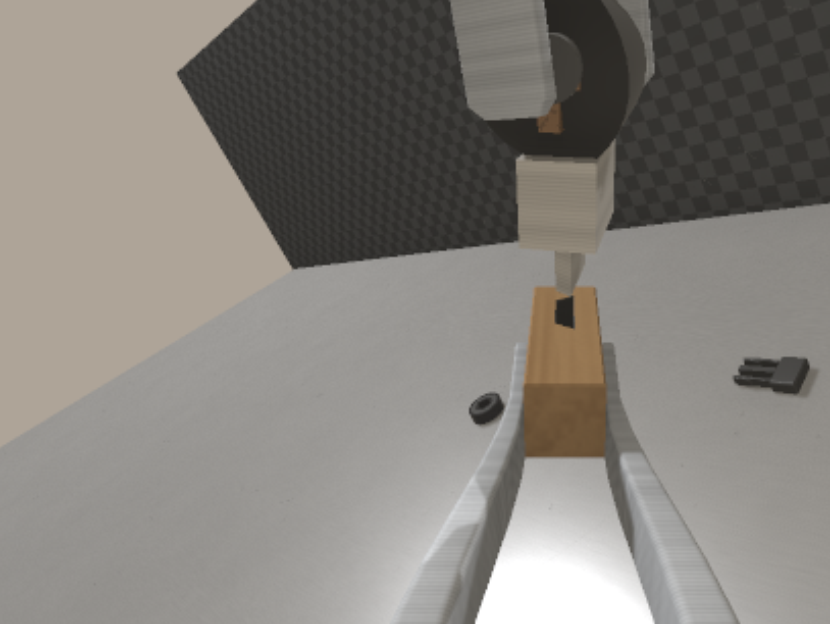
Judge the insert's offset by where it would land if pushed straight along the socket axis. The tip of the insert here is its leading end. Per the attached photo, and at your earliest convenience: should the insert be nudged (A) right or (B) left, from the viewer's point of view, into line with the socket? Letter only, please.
B
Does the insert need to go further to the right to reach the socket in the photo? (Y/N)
N
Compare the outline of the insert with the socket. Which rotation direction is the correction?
Counterclockwise
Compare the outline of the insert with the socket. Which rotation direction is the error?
Clockwise
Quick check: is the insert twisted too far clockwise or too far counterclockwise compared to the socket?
clockwise
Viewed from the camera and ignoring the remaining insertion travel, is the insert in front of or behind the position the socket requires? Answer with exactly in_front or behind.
in_front
